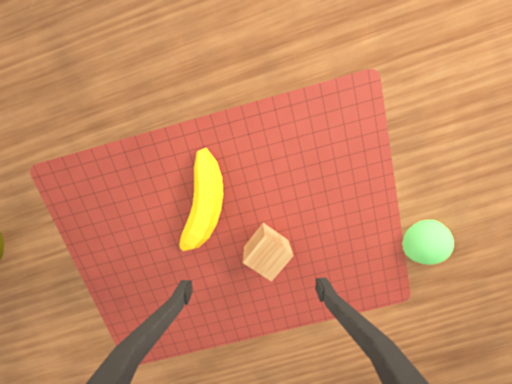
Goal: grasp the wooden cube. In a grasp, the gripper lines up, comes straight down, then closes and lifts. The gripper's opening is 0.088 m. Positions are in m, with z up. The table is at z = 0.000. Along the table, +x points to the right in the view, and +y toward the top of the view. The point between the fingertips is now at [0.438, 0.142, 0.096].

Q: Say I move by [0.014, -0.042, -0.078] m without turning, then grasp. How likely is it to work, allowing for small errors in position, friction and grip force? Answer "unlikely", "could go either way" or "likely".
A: unlikely
